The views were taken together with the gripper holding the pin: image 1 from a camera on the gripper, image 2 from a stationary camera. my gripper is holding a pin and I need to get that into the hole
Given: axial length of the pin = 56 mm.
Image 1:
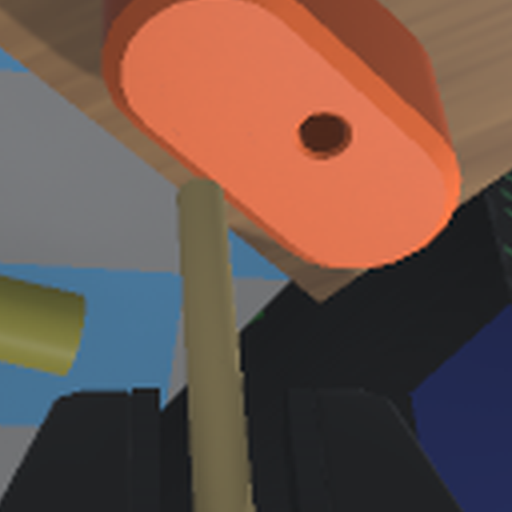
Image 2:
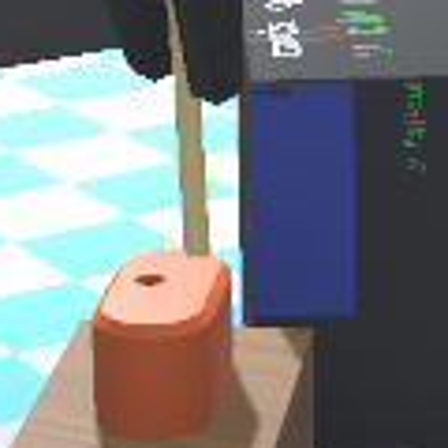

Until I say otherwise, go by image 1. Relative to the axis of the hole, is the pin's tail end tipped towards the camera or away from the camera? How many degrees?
2° towards
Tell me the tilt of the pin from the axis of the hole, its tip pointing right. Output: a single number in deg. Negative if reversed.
0
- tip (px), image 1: x=200, y=197
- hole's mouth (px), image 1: x=322, y=135
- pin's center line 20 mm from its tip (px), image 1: x=210, y=329
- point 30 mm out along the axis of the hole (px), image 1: x=354, y=337
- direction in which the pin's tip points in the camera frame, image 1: [-0.02, -0.70, 0.71]
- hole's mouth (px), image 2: x=149, y=279
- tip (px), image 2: x=197, y=254
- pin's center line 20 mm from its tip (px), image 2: x=190, y=145
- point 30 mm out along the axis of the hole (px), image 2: x=145, y=119
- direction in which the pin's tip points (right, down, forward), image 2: [0.07, 0.96, 0.29]
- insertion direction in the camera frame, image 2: [0.03, 0.96, 0.26]
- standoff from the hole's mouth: 0.79 cm
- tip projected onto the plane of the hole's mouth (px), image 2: x=198, y=296
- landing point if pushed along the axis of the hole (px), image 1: x=197, y=149
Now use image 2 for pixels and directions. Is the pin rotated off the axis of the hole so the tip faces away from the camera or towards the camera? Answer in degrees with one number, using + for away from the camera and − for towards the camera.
1
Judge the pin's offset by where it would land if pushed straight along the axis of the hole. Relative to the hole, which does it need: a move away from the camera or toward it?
away
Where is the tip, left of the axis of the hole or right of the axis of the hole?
right
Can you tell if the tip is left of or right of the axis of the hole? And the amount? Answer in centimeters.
0.86 cm right
